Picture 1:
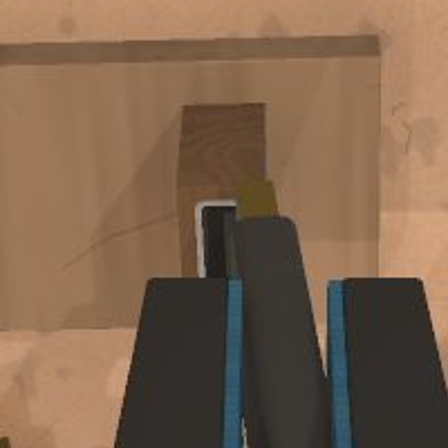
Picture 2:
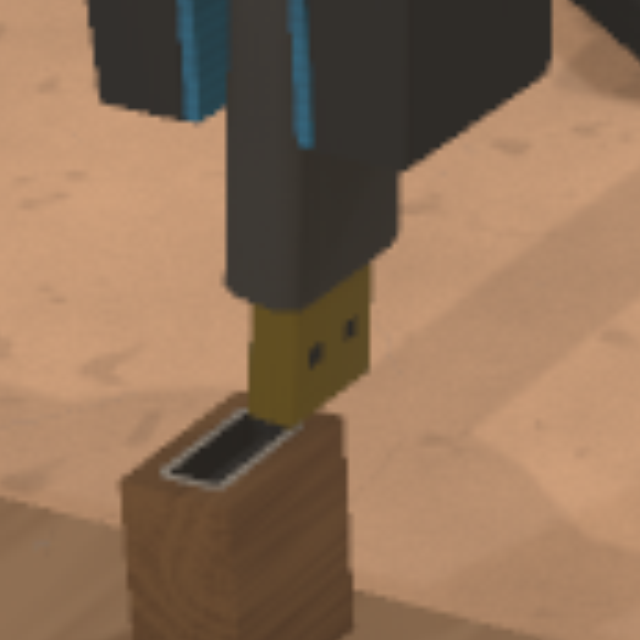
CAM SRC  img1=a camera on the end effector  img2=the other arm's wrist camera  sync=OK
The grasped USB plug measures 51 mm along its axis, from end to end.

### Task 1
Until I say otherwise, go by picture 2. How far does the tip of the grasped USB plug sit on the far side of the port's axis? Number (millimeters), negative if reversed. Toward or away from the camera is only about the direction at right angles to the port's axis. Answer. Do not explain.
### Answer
2.6
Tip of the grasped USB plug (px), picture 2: [308, 394]
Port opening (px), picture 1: [223, 248]
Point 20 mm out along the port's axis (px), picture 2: [217, 225]
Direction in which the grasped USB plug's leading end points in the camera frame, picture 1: [-0.09, -0.57, 0.82]
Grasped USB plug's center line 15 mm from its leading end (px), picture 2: [313, 232]
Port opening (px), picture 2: [232, 448]
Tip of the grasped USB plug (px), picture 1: [254, 221]
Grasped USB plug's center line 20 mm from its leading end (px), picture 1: [269, 318]
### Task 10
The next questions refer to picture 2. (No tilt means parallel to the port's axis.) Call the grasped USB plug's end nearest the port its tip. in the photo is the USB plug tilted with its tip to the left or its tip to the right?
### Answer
left
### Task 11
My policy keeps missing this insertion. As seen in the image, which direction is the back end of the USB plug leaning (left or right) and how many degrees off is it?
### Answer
Right, 4.2 degrees
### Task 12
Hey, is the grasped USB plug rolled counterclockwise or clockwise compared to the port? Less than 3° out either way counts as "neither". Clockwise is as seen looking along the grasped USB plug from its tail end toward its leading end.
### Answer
neither
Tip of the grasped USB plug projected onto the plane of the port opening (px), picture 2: [310, 429]
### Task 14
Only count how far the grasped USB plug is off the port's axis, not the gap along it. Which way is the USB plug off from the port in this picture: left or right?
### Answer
right
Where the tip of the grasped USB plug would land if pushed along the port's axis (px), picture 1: [254, 207]
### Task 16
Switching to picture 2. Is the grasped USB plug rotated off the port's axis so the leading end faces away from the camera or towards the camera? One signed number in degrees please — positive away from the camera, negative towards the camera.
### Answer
3.4
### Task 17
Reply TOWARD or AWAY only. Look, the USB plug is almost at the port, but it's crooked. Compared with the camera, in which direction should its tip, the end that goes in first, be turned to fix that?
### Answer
TOWARD
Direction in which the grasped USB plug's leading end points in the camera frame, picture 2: [-0.04, 0.77, 0.63]
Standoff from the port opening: 3.2 mm
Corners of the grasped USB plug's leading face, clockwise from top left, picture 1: [235, 180], [273, 178], [272, 262], [236, 263]
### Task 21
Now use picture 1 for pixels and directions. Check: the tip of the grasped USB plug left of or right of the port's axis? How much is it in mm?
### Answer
3.7 mm right
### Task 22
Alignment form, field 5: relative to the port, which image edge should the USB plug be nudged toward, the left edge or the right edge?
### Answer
Left edge
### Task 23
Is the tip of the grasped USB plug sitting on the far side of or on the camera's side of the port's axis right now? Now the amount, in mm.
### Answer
6.1 mm to the camera's side
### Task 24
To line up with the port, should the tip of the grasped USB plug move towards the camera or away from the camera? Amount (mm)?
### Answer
6.1 mm away
